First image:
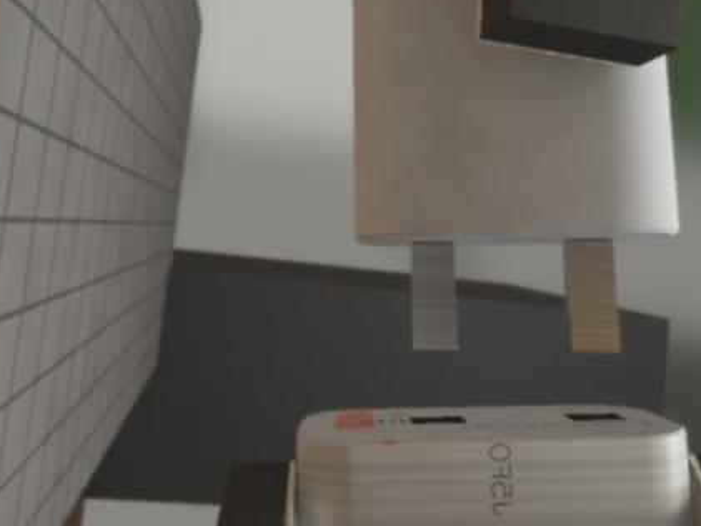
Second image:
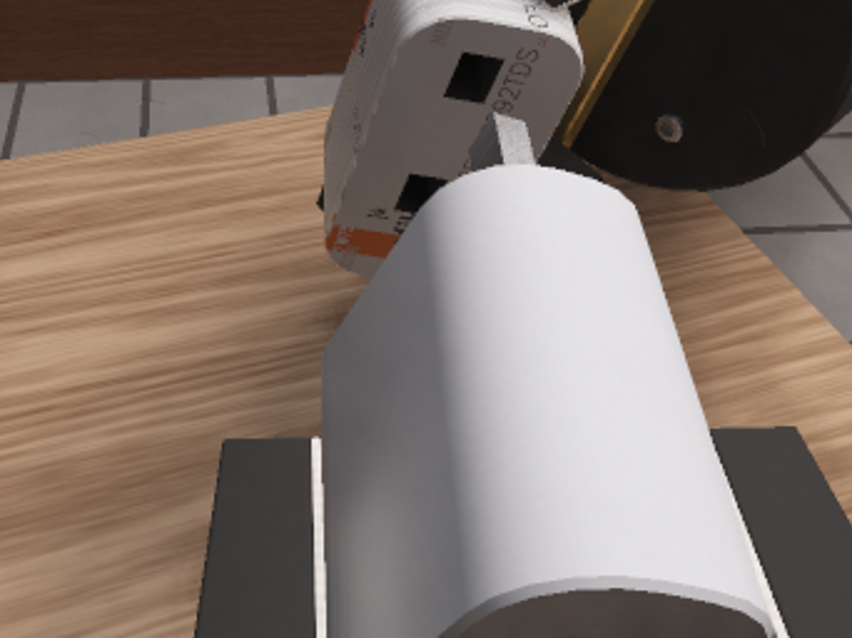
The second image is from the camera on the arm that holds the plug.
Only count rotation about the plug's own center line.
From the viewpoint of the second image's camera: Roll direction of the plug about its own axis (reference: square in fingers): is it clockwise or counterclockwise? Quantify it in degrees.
22 degrees clockwise
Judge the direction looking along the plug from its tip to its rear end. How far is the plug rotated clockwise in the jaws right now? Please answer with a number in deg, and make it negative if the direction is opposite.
-22
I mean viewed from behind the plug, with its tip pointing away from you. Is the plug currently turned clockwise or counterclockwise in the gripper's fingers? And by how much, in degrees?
22 degrees clockwise
